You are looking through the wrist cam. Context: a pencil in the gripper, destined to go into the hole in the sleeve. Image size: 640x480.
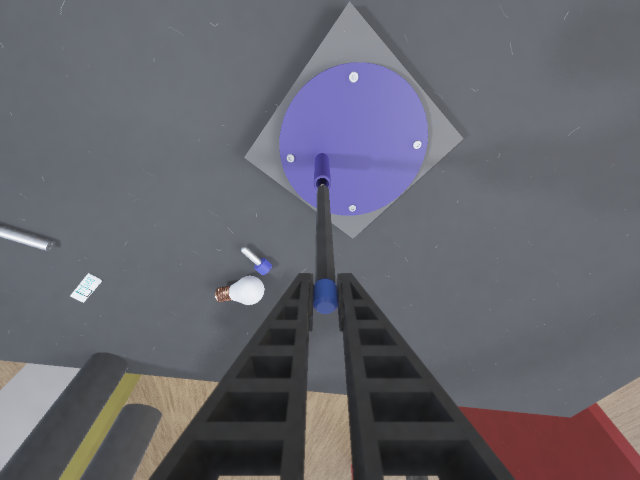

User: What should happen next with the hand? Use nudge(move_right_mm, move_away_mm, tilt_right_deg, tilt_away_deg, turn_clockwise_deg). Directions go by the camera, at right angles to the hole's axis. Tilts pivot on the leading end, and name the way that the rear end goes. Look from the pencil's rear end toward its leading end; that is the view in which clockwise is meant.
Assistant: nudge(-0.2, -0.1, 0, 0, 0)
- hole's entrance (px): (322, 184)
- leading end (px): (322, 184)
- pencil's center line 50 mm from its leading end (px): (323, 227)
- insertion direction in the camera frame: [0.00, -0.56, 0.83]
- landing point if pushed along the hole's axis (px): (322, 184)
